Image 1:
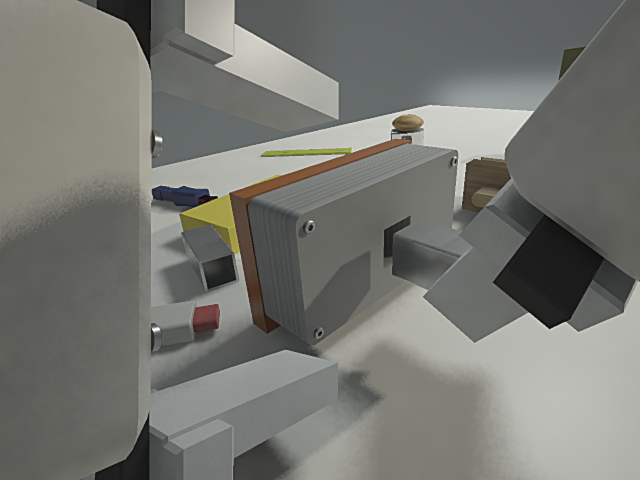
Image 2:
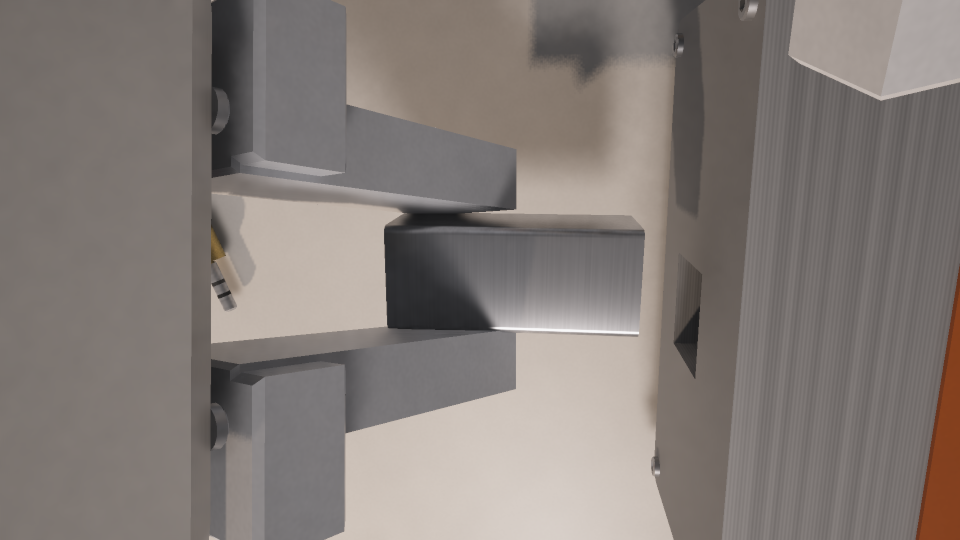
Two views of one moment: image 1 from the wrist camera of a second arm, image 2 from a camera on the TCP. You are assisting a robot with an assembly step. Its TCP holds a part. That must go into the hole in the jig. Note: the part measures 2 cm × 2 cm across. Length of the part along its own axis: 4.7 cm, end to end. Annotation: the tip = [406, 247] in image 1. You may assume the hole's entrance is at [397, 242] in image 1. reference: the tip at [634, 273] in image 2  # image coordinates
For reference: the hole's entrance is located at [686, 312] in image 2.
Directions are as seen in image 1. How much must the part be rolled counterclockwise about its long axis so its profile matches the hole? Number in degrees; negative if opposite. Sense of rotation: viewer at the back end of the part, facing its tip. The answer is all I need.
0
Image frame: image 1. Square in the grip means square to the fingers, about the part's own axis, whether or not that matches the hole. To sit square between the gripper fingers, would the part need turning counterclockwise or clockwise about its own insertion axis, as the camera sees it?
Counterclockwise
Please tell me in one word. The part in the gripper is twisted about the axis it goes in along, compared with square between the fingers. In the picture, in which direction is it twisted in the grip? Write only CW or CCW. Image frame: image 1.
CW
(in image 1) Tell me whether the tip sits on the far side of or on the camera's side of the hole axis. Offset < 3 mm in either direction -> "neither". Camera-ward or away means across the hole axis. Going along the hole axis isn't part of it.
camera's side
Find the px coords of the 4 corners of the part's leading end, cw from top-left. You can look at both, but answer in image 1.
[392, 234], [421, 218], [419, 259], [392, 276]
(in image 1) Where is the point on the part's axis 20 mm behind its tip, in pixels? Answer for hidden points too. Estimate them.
[449, 262]
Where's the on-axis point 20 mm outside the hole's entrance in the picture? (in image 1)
[435, 255]
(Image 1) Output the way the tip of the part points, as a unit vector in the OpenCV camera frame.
[-0.67, -0.28, 0.68]
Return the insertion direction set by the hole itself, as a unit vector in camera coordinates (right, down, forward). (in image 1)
[-0.68, -0.28, 0.68]
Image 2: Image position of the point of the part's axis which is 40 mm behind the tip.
[430, 268]
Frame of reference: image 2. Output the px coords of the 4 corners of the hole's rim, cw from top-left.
[678, 252], [702, 274], [695, 379], [673, 343]
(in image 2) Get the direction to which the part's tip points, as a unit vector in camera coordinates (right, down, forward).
[0.99, 0.02, -0.10]
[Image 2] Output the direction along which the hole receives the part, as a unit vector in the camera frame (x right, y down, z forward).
[0.99, 0.01, -0.11]
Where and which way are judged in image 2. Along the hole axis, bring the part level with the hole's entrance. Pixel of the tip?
[695, 273]
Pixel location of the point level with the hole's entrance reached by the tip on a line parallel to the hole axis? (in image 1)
[385, 239]
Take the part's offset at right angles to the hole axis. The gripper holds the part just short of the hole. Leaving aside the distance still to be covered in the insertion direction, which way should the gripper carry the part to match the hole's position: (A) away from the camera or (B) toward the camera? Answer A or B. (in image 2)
A
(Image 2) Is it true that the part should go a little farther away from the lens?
Yes
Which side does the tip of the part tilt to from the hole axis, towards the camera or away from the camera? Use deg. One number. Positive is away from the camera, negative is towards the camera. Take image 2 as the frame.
0
